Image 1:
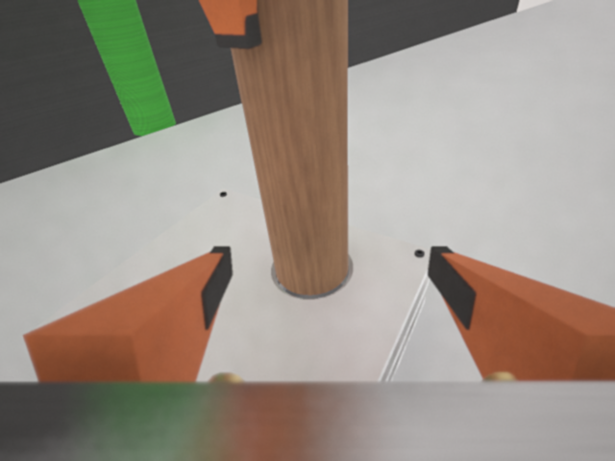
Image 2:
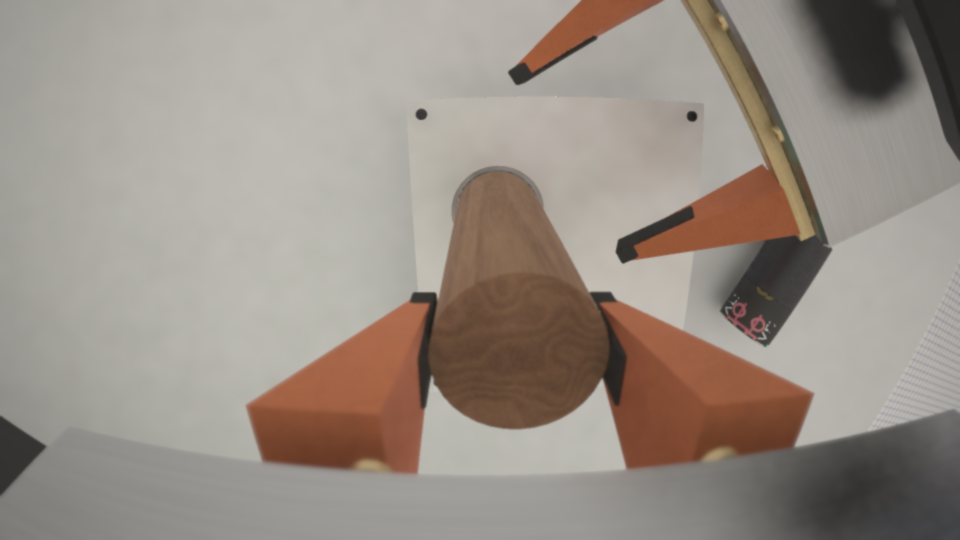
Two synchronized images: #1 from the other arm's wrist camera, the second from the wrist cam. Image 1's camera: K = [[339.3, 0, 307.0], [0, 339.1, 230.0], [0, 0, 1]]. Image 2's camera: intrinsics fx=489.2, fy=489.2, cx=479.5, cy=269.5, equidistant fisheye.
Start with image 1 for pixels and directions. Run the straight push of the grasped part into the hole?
Yes. It's lined up and straight, so guide it straight in.
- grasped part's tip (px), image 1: [311, 266]
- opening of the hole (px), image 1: [311, 267]
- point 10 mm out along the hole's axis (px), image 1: [310, 250]
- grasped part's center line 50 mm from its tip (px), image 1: [301, 164]
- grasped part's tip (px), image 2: [497, 212]
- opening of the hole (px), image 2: [497, 211]
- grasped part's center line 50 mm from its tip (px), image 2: [504, 251]
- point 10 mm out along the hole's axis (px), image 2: [498, 218]
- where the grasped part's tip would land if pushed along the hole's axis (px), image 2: [497, 211]
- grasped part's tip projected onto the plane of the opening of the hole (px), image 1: [311, 267]
